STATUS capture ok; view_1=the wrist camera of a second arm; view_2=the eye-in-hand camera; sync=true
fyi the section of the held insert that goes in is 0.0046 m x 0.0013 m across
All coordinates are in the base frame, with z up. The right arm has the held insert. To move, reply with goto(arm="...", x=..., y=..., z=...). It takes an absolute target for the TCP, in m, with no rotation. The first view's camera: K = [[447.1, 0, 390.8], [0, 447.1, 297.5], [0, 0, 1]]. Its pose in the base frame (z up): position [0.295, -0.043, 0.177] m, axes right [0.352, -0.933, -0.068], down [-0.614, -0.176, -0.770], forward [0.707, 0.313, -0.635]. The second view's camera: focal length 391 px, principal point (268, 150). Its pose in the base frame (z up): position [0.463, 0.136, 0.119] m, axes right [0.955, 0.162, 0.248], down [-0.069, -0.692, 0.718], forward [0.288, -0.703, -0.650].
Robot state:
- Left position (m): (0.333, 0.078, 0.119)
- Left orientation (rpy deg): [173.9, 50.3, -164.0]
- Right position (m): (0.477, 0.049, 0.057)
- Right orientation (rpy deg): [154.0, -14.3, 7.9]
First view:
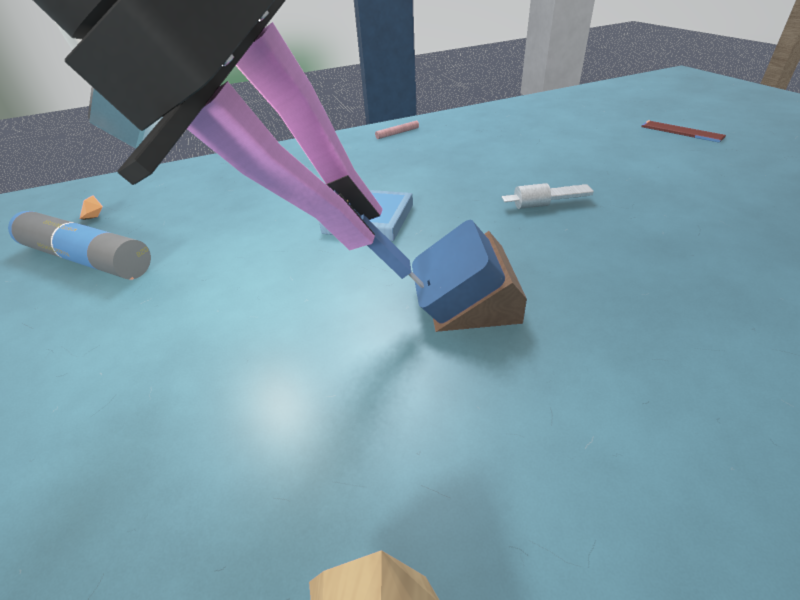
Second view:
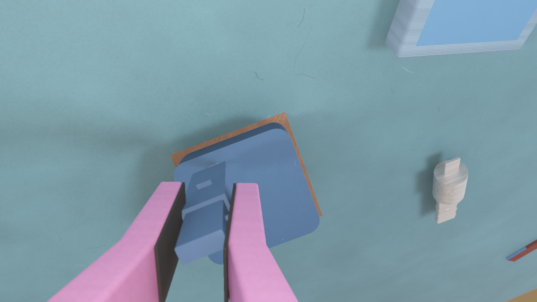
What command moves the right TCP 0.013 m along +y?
goto(arm="right", x=0.477, y=0.062, z=0.057)

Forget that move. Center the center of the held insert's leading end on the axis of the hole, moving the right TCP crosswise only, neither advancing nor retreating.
goto(arm="right", x=0.478, y=0.046, z=0.059)
